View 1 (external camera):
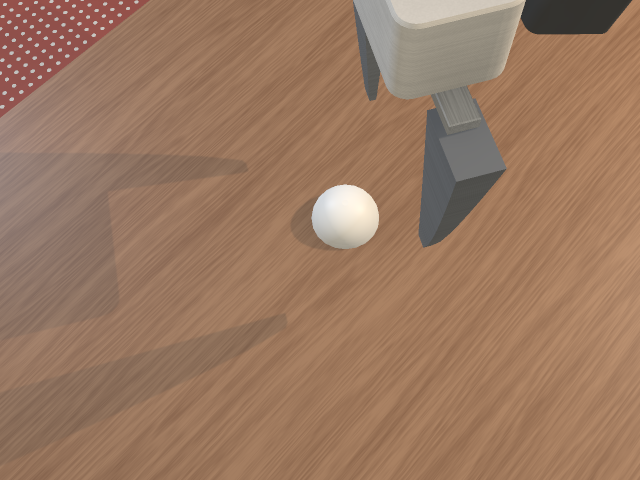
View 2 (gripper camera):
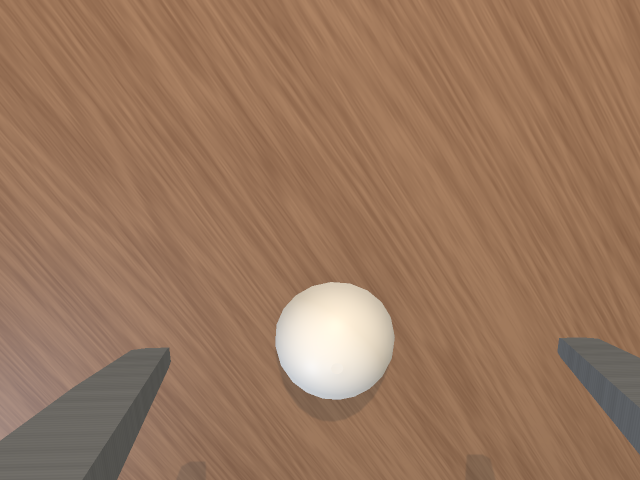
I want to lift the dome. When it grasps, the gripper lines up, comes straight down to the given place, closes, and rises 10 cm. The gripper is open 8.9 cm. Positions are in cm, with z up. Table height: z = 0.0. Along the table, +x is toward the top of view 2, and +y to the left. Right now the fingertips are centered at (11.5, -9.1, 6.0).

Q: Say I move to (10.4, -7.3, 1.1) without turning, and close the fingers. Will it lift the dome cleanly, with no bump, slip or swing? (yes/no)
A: no

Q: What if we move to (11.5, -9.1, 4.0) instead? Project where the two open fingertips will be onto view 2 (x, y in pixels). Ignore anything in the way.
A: (190, 316) and (523, 308)

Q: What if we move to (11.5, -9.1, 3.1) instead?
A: (198, 302) and (510, 294)

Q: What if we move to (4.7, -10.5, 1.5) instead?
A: (260, 463) and (512, 456)

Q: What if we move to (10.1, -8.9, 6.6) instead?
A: (161, 420) and (552, 410)
